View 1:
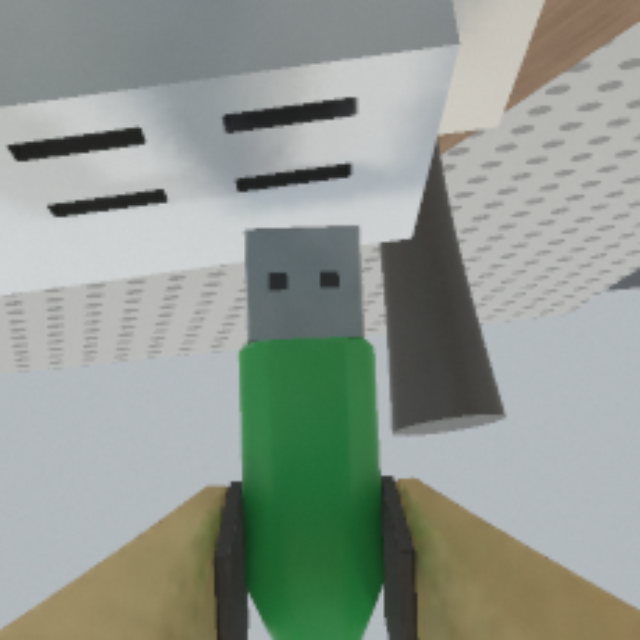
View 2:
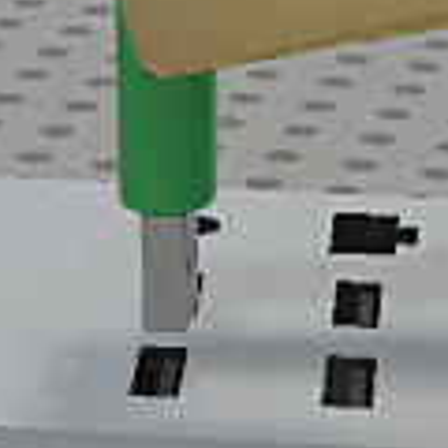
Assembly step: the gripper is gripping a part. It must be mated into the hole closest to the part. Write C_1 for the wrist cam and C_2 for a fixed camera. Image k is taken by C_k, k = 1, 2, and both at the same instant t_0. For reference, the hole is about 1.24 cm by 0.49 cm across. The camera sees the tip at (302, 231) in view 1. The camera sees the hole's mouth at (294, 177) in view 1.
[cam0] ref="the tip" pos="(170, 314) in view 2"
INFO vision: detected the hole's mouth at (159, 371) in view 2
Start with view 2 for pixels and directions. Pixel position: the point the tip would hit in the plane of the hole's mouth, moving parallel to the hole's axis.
(169, 372)

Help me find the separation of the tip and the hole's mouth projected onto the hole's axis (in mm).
6 mm

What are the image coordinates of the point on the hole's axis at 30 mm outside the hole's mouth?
(165, 86)

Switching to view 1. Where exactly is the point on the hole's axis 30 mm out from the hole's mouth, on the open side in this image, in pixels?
(334, 456)

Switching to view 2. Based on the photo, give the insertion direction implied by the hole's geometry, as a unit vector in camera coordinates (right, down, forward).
[0.00, 0.89, 0.47]

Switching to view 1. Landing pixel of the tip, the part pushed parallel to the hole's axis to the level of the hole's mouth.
(293, 175)

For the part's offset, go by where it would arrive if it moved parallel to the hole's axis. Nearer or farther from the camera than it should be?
nearer

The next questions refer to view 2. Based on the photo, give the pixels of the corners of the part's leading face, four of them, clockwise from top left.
(153, 296), (198, 297), (187, 332), (142, 332)

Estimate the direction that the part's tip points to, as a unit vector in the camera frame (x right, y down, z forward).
[0.03, 0.93, 0.37]

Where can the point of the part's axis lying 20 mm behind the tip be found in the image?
(167, 116)

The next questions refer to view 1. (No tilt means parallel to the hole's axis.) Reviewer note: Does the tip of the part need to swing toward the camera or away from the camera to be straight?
The tip needs to swing 2.4° away from the camera.

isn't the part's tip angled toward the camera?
yes

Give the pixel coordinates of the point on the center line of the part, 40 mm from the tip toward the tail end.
(316, 623)

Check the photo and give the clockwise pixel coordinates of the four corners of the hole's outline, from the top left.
(234, 178), (352, 162), (351, 176), (237, 192)
